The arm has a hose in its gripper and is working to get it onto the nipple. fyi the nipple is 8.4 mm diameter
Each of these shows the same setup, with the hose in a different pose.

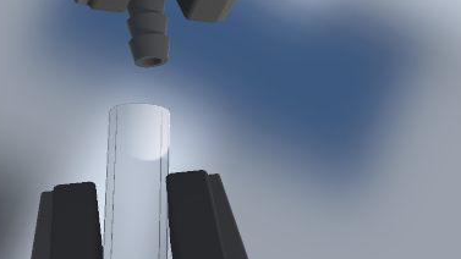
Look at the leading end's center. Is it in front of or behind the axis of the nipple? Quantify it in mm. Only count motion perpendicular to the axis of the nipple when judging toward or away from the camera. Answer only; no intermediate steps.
behind, 1 mm
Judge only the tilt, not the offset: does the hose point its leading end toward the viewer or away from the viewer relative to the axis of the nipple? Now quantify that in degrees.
0°
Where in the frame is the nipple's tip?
x=151, y=61
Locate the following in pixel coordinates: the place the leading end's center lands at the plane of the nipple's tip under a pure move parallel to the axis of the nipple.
x=135, y=65

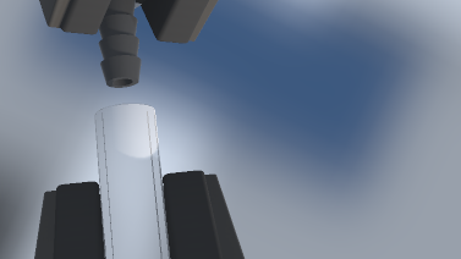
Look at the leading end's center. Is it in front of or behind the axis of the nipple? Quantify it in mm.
in front, 4 mm
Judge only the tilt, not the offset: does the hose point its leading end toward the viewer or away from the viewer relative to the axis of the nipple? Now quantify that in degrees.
0°
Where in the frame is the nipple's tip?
x=122, y=82
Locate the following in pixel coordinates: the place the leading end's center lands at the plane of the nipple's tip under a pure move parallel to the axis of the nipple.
x=121, y=75

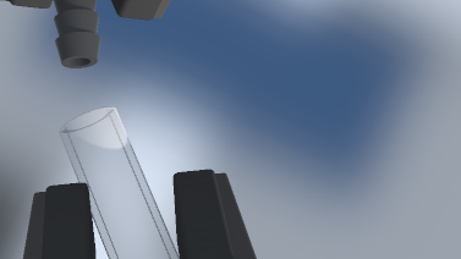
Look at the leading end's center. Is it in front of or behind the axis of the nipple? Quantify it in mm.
behind, 12 mm
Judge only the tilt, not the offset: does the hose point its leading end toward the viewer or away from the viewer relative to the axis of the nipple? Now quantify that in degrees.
toward, 1°
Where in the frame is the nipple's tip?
x=79, y=62
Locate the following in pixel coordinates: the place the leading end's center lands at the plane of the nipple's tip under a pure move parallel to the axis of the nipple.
x=84, y=82
